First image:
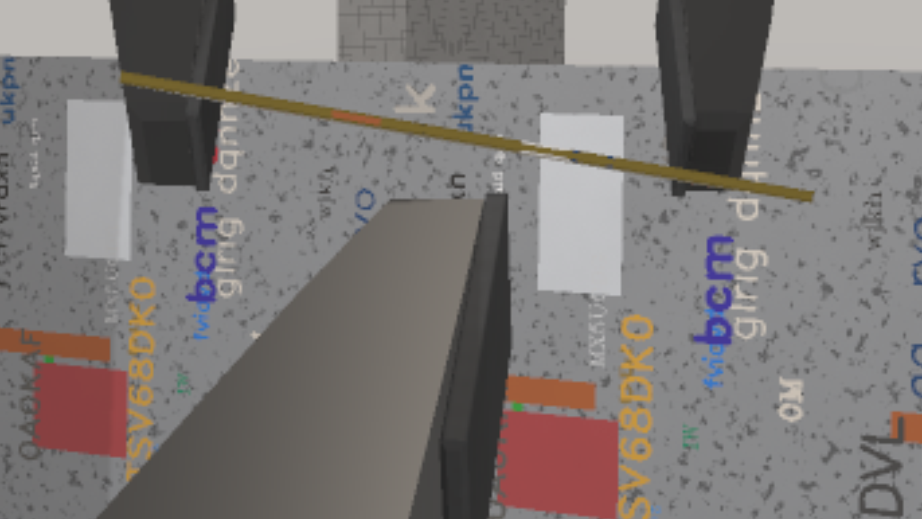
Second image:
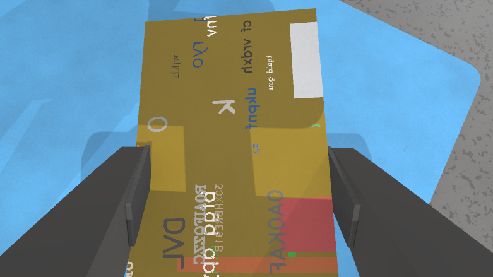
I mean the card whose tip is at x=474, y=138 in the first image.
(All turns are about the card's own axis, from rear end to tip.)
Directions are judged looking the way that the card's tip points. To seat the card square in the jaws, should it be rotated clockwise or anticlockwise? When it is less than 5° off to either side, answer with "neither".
Clockwise

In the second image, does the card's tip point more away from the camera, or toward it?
Away

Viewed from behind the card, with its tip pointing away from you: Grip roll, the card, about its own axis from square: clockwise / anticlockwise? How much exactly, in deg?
9° anticlockwise

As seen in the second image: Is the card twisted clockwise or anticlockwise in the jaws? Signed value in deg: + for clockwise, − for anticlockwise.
-9

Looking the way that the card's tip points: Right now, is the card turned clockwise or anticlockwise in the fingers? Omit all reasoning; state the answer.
Anticlockwise
